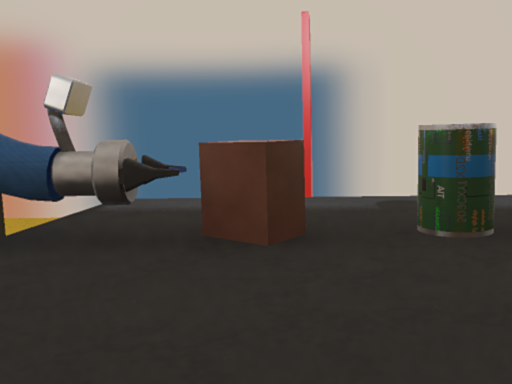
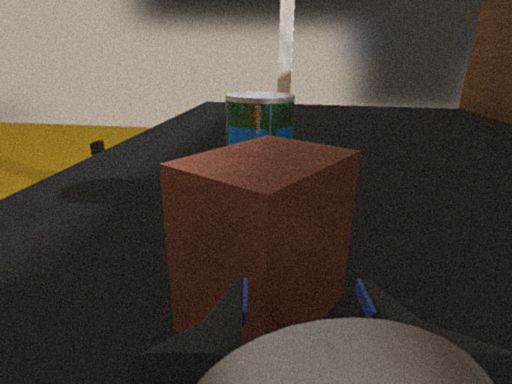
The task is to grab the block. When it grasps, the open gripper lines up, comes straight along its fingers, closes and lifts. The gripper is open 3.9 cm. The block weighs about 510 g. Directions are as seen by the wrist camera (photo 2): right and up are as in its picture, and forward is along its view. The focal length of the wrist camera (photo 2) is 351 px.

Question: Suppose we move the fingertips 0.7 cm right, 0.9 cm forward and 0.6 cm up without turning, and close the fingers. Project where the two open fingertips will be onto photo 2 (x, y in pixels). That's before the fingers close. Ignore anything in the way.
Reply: (265, 262) and (366, 263)

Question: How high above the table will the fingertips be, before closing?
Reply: 7.3 cm

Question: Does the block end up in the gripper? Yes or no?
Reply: No

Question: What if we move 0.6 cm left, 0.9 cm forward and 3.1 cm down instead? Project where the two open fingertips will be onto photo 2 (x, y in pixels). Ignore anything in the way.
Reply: (232, 359) and (333, 359)

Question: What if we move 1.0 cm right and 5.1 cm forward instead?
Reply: (269, 257) and (346, 258)

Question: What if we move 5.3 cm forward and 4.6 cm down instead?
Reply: (250, 346) and (326, 347)

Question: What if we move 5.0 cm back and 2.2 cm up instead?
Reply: (242, 241) and (420, 243)

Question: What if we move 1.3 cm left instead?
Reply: (210, 284) and (319, 284)

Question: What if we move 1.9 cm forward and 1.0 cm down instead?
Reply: (248, 295) and (342, 296)

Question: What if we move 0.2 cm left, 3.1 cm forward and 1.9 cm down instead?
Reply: (245, 308) and (332, 309)

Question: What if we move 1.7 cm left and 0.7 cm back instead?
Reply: (197, 289) and (312, 289)
